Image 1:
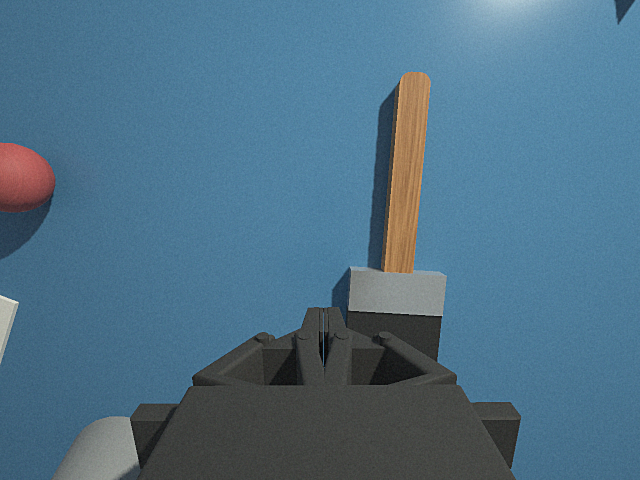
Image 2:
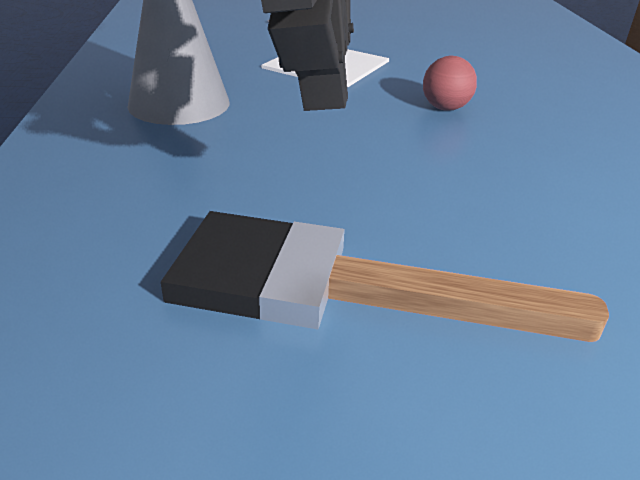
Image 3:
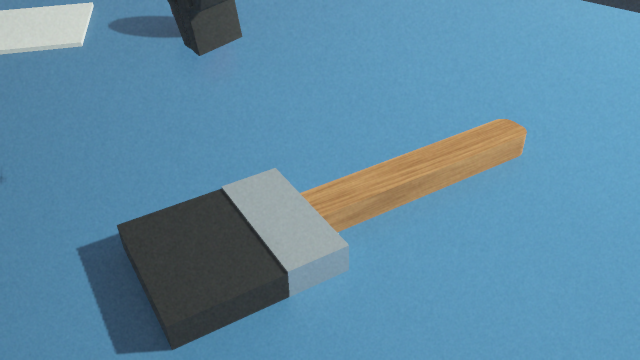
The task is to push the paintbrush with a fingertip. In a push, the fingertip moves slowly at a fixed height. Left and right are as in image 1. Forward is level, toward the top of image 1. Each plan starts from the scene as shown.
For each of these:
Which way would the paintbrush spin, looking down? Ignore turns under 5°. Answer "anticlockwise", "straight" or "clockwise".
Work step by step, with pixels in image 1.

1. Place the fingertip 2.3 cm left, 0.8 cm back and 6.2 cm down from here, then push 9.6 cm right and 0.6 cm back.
Center of mass: (396, 271)
Path: (287, 302) to (435, 311)
Looking along the push, its line passes 2.4 cm right of the center of mass.
Pushing on the right turns it counterclockwise.
Answer: anticlockwise

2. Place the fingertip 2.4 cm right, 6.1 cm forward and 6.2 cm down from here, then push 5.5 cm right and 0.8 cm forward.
Center of mass: (396, 271)
Path: (361, 194) to (450, 181)
Looking along the push, its line passes 5.2 cm left of the center of mass.
Pushing on the left turns it clockwise.
Answer: clockwise

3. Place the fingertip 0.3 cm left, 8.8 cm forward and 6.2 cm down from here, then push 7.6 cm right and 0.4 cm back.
Center of mass: (396, 271)
Path: (317, 149) to (441, 157)
Looking along the push, its line passes 7.3 cm left of the center of mass.
Pushing on the left turns it clockwise.
Answer: clockwise

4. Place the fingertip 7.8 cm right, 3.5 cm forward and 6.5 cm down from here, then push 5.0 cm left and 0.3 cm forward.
Center of mass: (396, 271)
Path: (445, 235) to (366, 231)
Looking along the push, its line passes 2.5 cm right of the center of mass.
Pushing on the right turns it counterclockwise.
Answer: anticlockwise

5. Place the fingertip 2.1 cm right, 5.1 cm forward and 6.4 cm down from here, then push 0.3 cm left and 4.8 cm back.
Center of mass: (396, 271)
Path: (357, 211) to (351, 286)
Looking along the push, its line passes 2.8 cm right of the center of mass.
Pushing on the right turns it counterclockwise.
Answer: anticlockwise

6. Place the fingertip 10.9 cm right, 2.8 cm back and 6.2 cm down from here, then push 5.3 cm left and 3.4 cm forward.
Center of mass: (396, 271)
Path: (490, 333) to (410, 281)
The line of the push goes through the center of mass.
That leaves almost no lever to turn it.
Answer: straight

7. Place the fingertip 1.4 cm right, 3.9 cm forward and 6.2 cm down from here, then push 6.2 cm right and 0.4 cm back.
Center of mass: (396, 271)
Path: (346, 230) to (444, 236)
Looking along the push, its line passes 2.5 cm left of the center of mass.
Pushing on the left turns it clockwise.
Answer: clockwise

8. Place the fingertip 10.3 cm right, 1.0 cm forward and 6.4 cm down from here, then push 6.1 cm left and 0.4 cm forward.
Center of mass: (396, 271)
Path: (483, 274) to (388, 269)
Looking along the push, its line passes 0.1 cm right of the center of mass.
That leaves almost no lever to turn it.
Answer: straight
